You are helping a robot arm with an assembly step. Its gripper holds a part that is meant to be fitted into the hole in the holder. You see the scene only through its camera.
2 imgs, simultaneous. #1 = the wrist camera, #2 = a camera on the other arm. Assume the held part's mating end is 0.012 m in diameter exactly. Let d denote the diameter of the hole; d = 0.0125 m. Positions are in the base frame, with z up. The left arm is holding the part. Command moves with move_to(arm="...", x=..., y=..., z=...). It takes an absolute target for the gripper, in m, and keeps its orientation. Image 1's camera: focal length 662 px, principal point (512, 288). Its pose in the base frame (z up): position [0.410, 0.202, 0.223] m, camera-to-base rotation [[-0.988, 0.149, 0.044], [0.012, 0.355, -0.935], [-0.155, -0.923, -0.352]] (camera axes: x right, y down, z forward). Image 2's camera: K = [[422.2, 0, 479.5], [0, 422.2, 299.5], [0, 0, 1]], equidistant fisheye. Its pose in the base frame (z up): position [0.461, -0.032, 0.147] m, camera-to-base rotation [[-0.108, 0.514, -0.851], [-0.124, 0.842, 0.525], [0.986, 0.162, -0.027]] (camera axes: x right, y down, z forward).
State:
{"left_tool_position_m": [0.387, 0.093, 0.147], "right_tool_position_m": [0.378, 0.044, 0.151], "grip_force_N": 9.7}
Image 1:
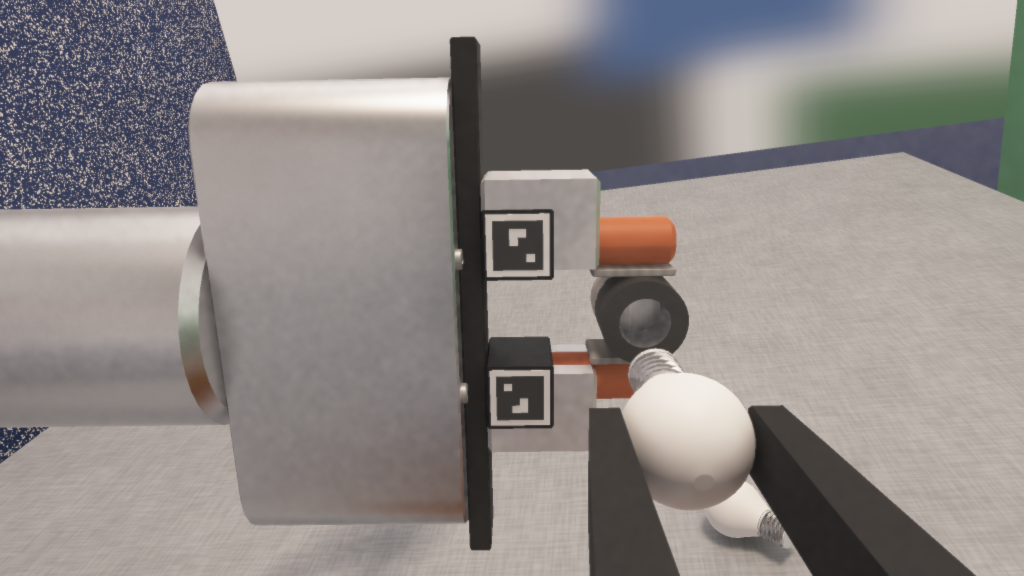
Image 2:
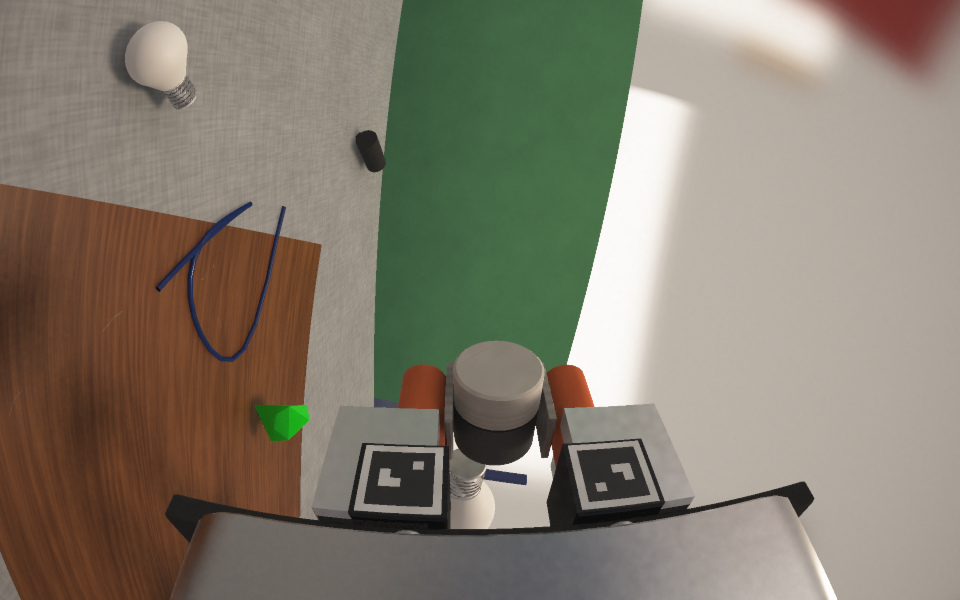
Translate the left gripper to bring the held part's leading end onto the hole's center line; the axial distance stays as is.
move_to(arm="left", x=0.386, y=0.092, z=0.154)
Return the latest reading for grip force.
9.7 N
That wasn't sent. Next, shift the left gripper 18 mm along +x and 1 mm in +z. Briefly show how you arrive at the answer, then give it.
Now at [0.387, 0.093, 0.147]
Move by [0.018, 0.000, 0.001]
x: 0.387 + 0.018 = 0.405
y: 0.093 + 0.000 = 0.093
z: 0.147 + 0.001 = 0.148
Answer: move_to(arm="left", x=0.405, y=0.093, z=0.148)
